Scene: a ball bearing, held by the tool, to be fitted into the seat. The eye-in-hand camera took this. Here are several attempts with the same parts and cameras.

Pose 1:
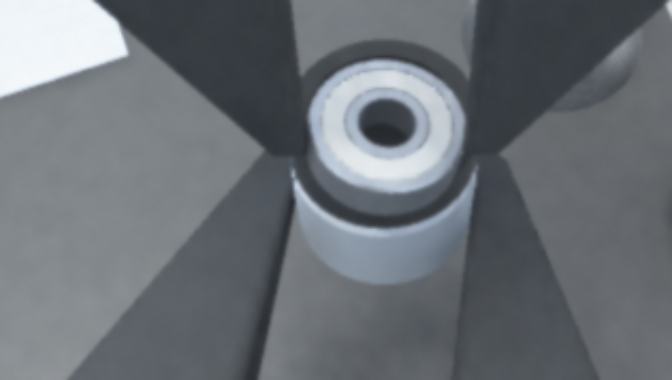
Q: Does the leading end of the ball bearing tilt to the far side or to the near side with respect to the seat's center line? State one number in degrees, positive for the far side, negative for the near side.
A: 0
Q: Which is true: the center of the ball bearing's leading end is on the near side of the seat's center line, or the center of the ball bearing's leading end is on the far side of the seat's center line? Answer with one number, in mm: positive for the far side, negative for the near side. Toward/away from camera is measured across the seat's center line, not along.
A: -5
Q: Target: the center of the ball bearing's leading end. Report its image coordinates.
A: (382, 148)

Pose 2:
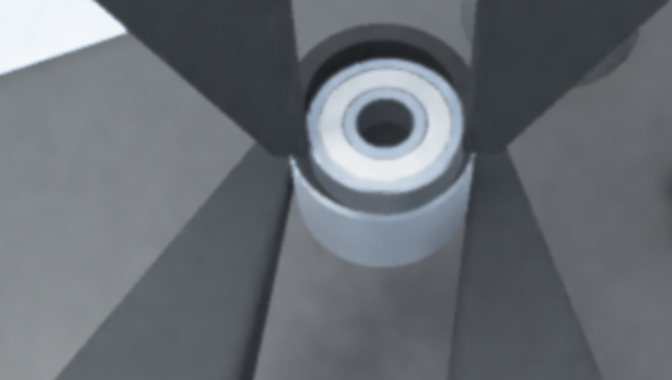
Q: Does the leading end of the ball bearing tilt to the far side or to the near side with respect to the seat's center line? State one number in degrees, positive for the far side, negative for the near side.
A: -1
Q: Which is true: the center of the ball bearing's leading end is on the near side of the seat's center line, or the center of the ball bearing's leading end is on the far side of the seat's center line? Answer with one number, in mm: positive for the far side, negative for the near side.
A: -6
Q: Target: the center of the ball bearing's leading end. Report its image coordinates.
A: (386, 147)

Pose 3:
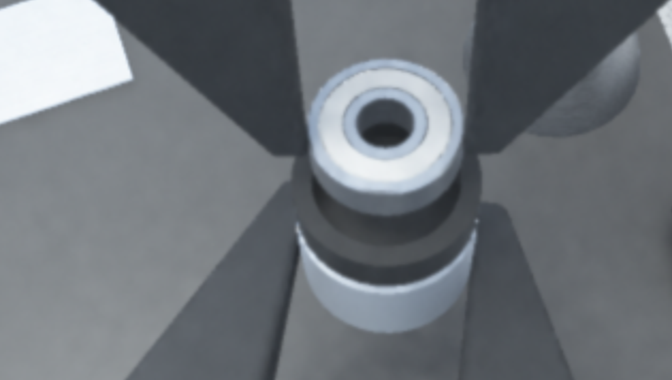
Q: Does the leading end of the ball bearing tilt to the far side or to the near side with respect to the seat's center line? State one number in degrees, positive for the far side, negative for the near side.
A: 0
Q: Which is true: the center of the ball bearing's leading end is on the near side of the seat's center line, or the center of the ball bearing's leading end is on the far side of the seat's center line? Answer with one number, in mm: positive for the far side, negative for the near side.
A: 0
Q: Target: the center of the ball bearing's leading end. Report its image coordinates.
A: (385, 147)

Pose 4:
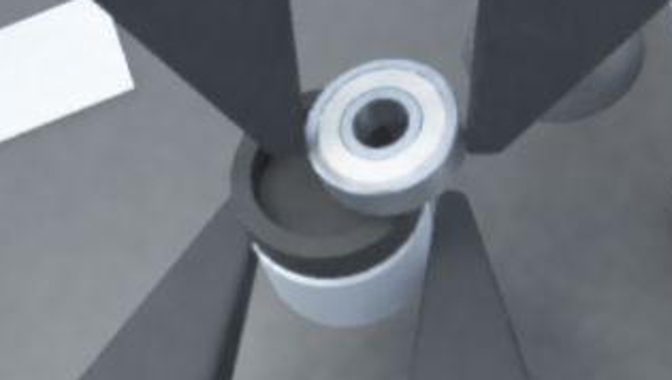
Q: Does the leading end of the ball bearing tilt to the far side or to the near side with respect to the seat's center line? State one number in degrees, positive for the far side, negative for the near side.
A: -2
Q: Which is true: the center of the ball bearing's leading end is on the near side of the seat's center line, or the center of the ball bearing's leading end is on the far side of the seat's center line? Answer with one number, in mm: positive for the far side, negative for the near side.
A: -2
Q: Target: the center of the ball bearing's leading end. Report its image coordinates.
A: (391, 147)

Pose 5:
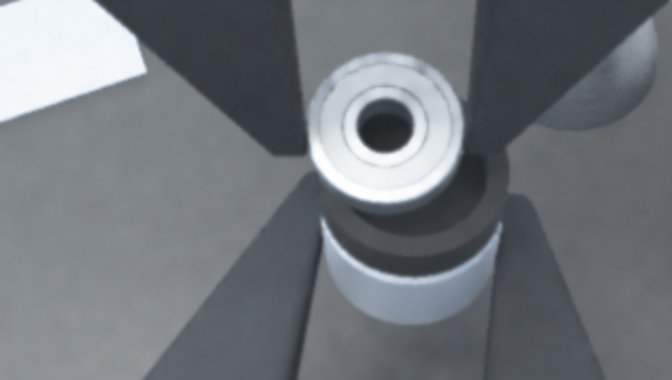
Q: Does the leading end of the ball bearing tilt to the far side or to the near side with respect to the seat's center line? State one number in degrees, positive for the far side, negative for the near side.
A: 13
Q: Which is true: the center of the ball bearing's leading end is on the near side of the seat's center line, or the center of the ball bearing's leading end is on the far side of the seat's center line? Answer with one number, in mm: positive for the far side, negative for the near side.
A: 0
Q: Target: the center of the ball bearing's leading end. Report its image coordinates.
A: (385, 140)

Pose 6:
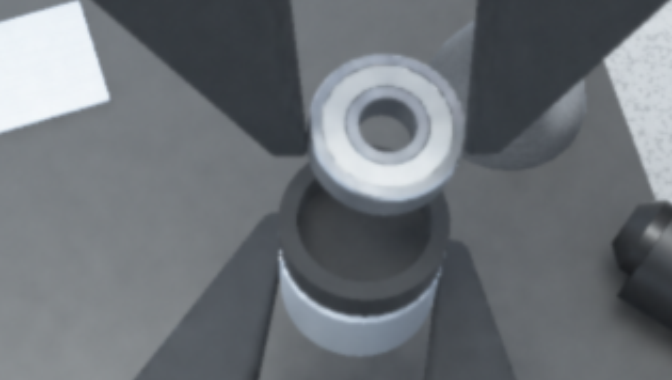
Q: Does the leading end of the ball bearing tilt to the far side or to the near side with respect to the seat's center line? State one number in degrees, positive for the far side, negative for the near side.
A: 8
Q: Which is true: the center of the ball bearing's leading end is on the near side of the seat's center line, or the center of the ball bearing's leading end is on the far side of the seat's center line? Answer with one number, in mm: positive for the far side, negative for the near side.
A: -1
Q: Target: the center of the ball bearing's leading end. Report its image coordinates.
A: (382, 142)

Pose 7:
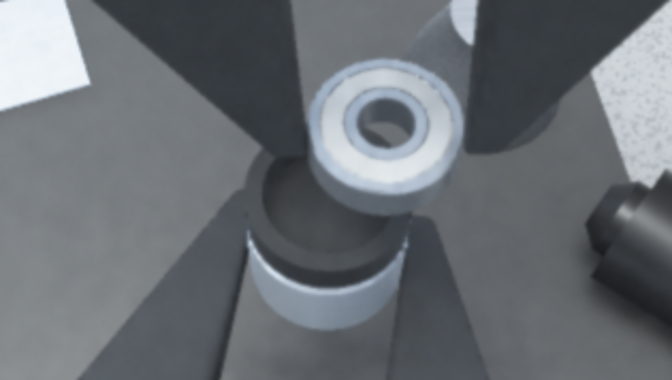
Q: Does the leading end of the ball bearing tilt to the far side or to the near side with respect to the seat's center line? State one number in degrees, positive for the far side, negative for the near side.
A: 0
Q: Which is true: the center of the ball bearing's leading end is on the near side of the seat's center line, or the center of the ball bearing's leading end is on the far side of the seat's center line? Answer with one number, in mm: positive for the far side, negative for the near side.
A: -6
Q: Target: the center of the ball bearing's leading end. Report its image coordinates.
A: (383, 147)

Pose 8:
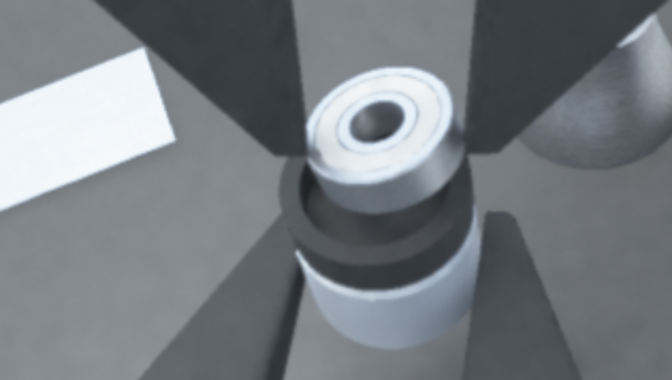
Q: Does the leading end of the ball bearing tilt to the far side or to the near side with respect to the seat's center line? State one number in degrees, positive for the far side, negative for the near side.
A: -9
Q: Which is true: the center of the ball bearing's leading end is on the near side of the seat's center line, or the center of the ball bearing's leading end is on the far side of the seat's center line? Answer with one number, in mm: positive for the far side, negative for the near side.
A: -1
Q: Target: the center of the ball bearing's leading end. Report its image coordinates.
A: (390, 153)
